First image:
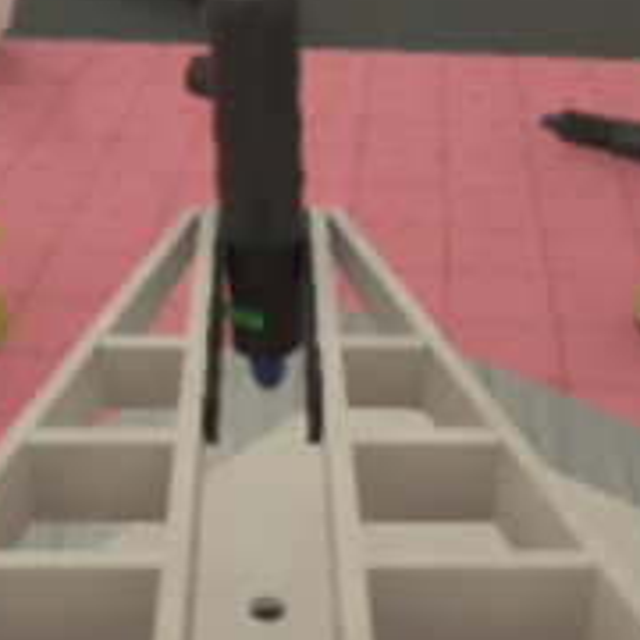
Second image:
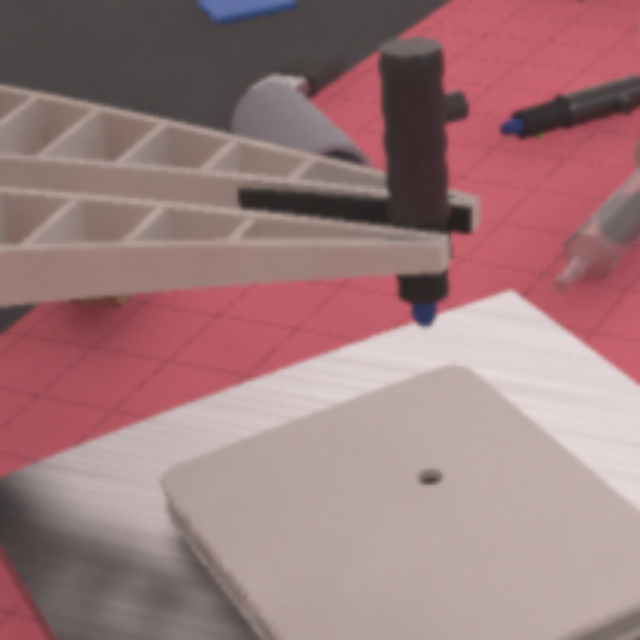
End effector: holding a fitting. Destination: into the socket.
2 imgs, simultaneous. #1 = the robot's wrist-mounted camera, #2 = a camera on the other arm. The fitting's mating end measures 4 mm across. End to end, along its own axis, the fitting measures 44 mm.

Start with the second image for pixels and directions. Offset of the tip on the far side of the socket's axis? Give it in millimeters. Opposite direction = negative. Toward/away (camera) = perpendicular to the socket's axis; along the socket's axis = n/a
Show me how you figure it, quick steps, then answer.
The second image: tip at [425, 323], socket at [429, 476]
The first image: tip at [269, 383], socket at [267, 608]
Let g be the gap along the axis, d the offset away from the second image's camera, and s the offset to the right in the second image
s ≈ 1.3 mm
In the second image it looks 23.3 mm out along the axis: 0.82 g + 0.58 d = 23.3
In the first image it looks 0.2 mm across the axis (right is positive): -0.92 d - 0.39 s = 0.2
Solving: g = 29.0 mm, d = -0.8 mm
Answer: -0.8
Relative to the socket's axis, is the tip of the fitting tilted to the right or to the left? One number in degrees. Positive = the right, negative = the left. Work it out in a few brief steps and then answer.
Tip at [425, 323]
30 mm back along its center line: [415, 140]
If it were straight, that would be at [411, 143]
The difference has a component of 4.5 px to the right
At about 7.09 px/mm, that's 4.5 / 7.09 = 0.6 mm
Its back end leans asin(0.6 / 30) = 1° that way, so its tip points to the left
Answer: -1
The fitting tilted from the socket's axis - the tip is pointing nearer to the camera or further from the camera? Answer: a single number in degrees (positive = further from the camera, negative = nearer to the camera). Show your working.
If it were straight, the fitting would be seen about 60° from end-on
It's seen about 62° from end-on
Its back end leans 62 - 60 = 2° further from the camera, so its tip points nearer to the camera
Answer: -2
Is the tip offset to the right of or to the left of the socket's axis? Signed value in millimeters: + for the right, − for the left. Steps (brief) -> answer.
Tip at [425, 323], socket at [429, 476]
Gap along the axis ≈ 29.0 mm
Pushed straight in, it lands at [438, 478]
Its miss has a component of 8.2 px to the right
Scale that way ≈ 6.19 px/mm
Offset = 8.2 / 6.19 = 1.3 mm
Answer: 1.3
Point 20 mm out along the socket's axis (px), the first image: [267, 462]
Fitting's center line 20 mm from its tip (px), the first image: [261, 215]
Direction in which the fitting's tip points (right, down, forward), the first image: [0.04, 0.93, 0.37]
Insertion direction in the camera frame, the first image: [0.00, 0.93, 0.38]
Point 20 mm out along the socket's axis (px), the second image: [420, 372]
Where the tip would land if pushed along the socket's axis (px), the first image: [268, 599]
